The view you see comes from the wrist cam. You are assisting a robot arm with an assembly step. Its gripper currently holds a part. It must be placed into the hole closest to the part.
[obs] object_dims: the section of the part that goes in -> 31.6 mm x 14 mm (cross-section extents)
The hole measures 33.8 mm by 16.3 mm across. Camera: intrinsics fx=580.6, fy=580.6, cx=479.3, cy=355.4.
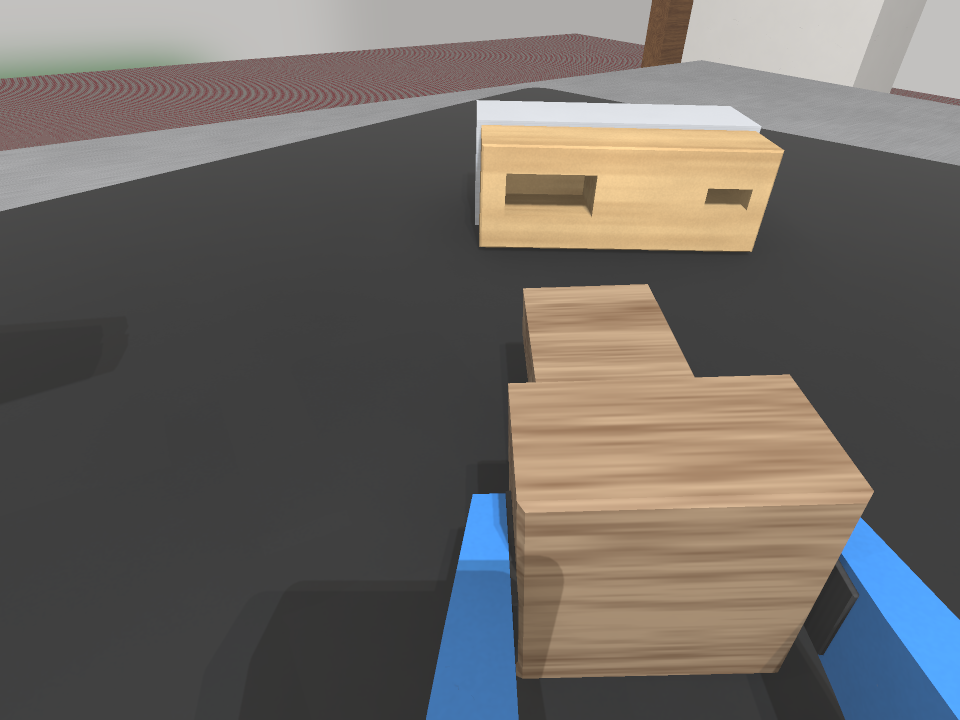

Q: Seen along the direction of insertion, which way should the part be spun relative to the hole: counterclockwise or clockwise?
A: It should be spun clockwise.
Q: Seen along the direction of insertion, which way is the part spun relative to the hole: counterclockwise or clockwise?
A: It's spun counterclockwise.
